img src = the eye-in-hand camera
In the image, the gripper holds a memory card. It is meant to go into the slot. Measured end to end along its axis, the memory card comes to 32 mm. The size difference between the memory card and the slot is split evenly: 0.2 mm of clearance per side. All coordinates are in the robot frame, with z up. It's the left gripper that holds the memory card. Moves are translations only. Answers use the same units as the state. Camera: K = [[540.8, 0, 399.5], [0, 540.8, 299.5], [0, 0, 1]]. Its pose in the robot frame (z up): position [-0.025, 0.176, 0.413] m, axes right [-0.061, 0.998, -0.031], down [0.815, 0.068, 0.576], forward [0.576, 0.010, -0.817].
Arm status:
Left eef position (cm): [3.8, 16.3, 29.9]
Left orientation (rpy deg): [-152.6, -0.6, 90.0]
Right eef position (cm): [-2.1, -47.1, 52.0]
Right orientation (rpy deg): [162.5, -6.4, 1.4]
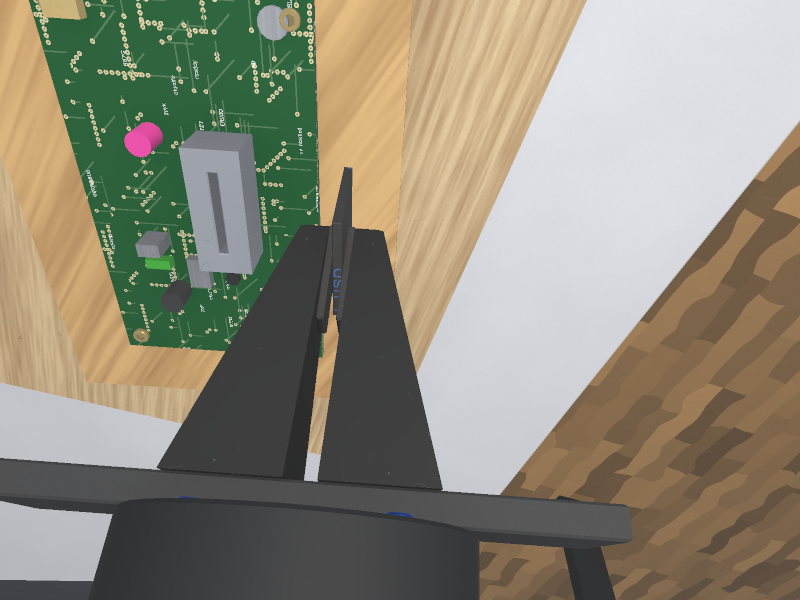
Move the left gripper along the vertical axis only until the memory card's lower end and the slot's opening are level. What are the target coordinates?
[3.8, 16.3, 29.9]
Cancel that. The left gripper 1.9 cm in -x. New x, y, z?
[1.9, 16.3, 29.9]
